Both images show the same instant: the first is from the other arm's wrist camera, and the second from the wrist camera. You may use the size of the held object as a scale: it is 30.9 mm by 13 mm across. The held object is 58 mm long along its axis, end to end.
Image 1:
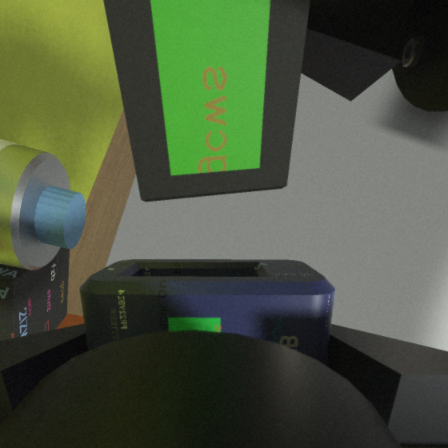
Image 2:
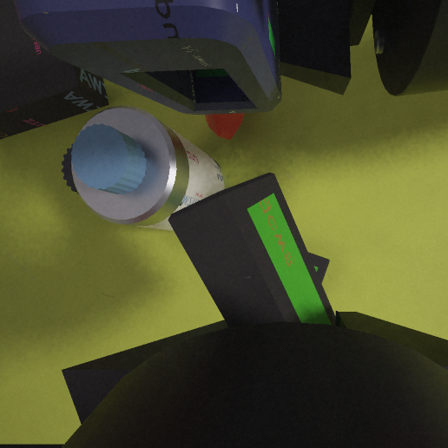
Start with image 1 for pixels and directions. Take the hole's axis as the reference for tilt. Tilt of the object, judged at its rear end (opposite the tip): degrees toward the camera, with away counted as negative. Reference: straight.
21°
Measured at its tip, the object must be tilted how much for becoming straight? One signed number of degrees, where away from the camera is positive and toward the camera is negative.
-21°
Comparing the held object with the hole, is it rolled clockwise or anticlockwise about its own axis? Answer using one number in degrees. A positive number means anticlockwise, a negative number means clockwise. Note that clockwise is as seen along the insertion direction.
12
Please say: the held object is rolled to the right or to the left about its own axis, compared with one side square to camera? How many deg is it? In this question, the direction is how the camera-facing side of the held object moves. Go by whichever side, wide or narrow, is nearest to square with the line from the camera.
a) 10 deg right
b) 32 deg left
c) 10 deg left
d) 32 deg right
a
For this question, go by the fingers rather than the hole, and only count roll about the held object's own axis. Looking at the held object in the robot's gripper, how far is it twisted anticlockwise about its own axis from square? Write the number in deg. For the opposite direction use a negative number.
12
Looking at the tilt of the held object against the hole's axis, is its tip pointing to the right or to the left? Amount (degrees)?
2 deg right
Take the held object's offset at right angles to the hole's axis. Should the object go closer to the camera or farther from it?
Farther
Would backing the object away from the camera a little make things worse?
No
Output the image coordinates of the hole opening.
(195, 268)
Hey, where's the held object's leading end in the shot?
(210, 186)
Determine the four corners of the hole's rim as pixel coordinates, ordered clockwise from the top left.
(124, 274), (140, 262), (254, 263), (261, 275)
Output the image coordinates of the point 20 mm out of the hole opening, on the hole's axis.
(193, 186)
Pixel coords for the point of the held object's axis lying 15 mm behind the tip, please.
(208, 108)
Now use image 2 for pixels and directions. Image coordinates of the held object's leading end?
(227, 189)
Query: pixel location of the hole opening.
(205, 95)
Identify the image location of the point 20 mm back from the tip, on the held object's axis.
(265, 267)
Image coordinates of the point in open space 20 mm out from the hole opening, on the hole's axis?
(216, 190)
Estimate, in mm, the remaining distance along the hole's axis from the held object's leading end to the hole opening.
19.8 mm
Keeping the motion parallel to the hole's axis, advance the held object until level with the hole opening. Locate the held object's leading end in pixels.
(217, 89)
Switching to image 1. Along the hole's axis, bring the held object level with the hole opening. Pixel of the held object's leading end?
(211, 271)
